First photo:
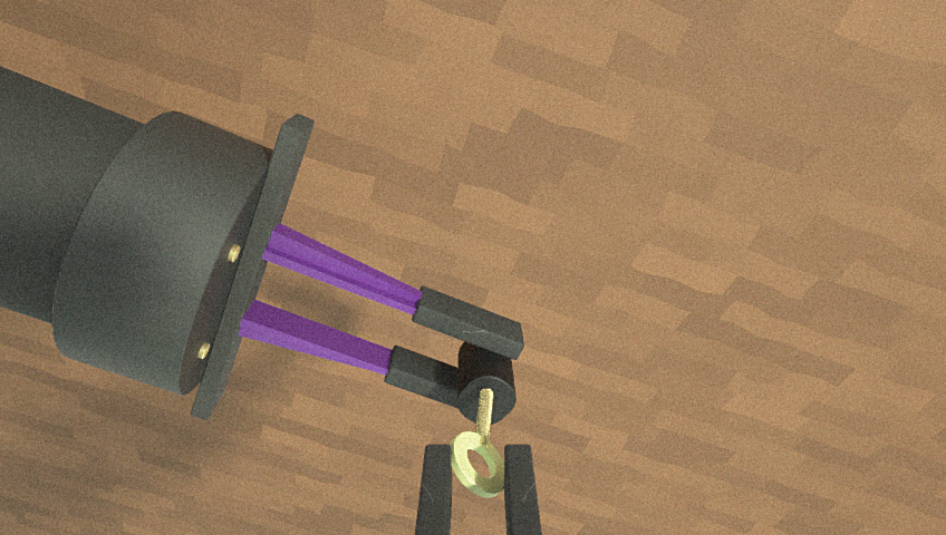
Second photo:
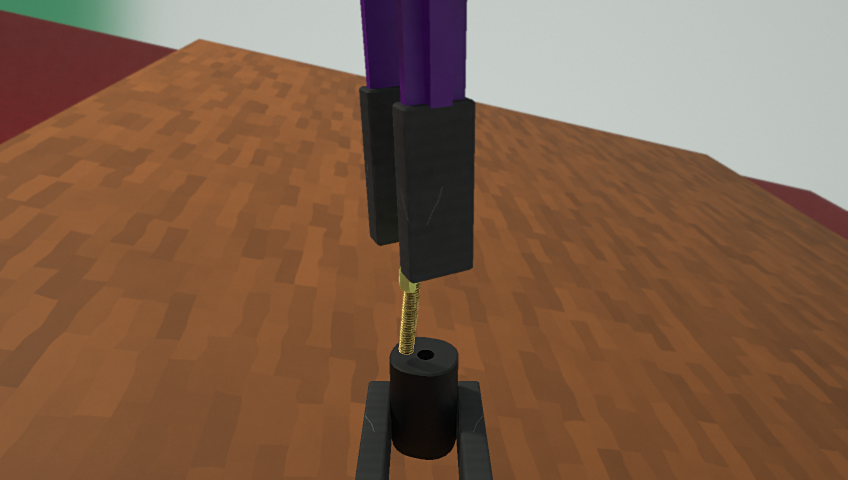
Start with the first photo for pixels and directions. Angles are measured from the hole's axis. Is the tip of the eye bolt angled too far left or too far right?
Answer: Too far right
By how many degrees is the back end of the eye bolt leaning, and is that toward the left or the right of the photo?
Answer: 6°, toward the left.
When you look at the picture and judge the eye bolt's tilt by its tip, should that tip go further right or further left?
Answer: The tip should go further left.
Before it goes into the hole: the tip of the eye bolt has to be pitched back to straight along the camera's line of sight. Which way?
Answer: Away from the lens
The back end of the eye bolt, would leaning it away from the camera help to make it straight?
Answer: No
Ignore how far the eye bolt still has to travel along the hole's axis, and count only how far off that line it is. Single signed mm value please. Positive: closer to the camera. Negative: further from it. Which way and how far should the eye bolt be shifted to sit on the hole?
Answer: -6
